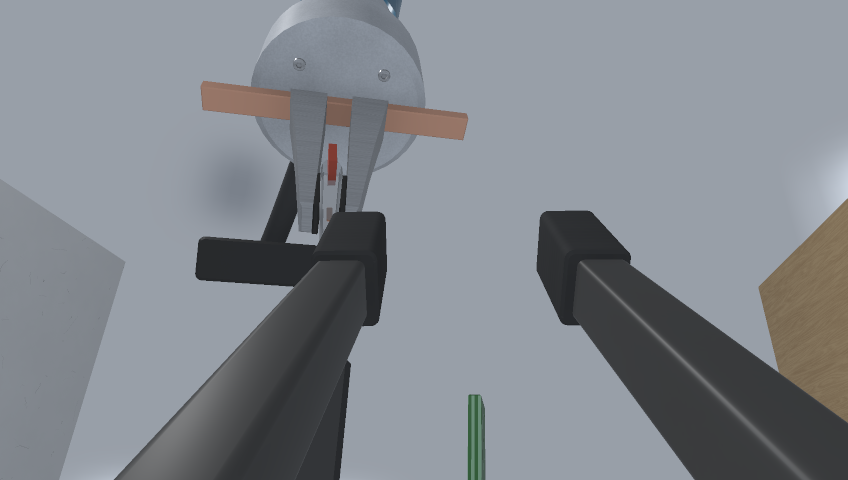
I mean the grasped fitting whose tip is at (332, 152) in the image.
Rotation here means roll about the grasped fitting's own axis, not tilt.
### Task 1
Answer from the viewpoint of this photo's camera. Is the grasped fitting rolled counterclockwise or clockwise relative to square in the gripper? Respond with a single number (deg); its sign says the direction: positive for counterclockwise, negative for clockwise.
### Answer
+6

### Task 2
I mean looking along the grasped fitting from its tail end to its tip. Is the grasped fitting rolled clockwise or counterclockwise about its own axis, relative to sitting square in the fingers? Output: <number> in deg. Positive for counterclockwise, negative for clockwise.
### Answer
-6

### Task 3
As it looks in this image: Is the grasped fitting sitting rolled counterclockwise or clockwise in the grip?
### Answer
Counterclockwise
